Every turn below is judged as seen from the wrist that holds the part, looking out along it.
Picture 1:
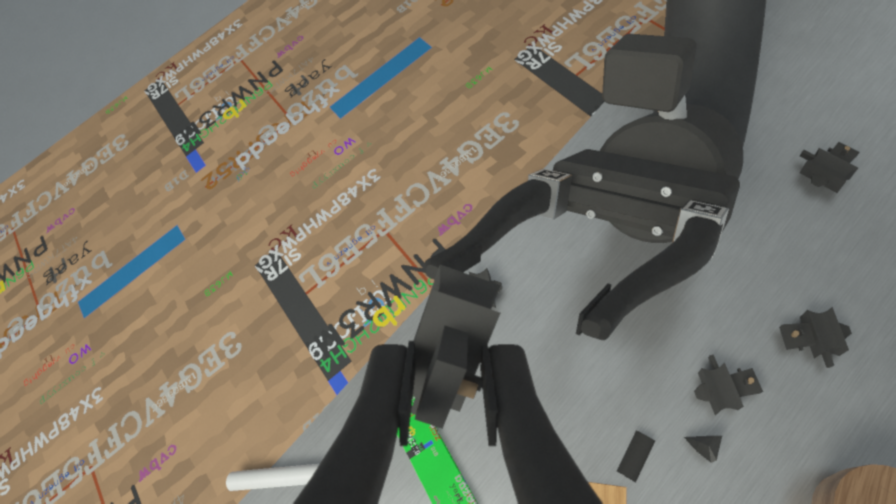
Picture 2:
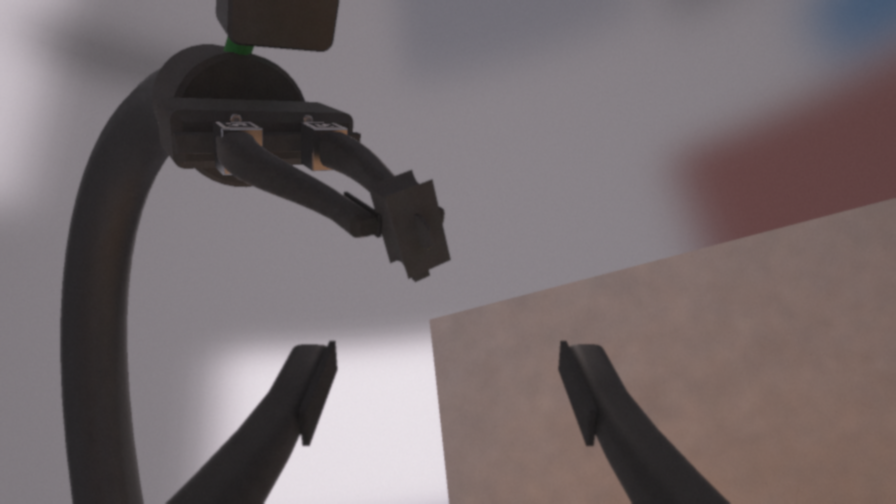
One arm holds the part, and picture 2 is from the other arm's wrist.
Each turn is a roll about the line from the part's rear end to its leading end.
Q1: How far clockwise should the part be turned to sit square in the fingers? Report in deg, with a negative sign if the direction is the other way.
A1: -18
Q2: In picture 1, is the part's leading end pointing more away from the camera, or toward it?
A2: Away
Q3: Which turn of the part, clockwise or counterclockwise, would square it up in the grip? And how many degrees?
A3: Counterclockwise, 18°
